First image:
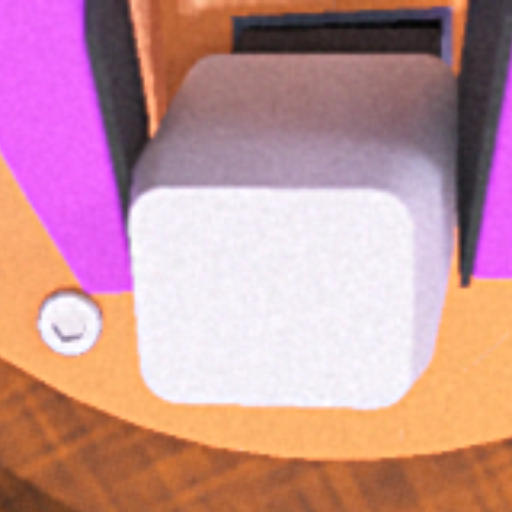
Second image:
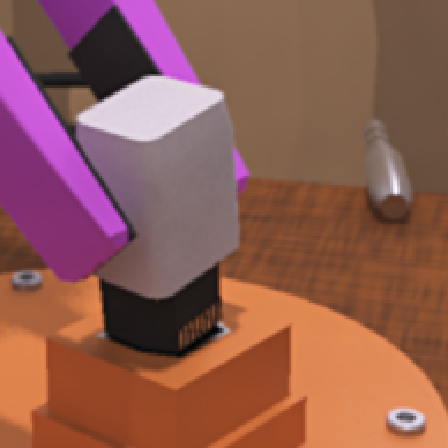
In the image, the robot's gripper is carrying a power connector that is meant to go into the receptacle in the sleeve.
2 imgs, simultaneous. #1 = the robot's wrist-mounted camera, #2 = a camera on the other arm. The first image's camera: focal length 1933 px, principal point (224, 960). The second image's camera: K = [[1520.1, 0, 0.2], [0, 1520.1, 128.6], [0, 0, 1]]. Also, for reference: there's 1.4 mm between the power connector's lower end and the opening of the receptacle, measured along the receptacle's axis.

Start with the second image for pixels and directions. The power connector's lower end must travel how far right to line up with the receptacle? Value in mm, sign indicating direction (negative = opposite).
+0.1

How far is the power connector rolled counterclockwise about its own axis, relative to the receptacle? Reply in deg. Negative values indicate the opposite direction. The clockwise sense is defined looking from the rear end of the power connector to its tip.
0

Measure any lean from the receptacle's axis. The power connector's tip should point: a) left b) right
a

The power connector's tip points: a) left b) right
b

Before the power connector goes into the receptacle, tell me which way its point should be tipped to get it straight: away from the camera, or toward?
Toward

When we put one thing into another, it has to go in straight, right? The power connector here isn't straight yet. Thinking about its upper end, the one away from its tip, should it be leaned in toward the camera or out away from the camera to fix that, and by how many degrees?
Out away from the camera, 8 degrees.
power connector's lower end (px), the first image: (341, 113)
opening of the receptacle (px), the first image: (342, 110)
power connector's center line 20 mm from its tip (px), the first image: (310, 199)
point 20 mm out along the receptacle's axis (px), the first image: (348, 184)
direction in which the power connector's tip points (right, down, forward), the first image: [0.17, -0.66, 0.74]
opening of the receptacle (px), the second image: (168, 330)
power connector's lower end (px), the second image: (168, 323)
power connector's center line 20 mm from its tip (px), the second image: (159, 218)
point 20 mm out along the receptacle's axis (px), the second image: (168, 218)
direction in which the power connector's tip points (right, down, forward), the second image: [0.12, 0.89, 0.43]
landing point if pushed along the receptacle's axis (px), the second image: (168, 330)
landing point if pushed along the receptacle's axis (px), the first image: (341, 109)
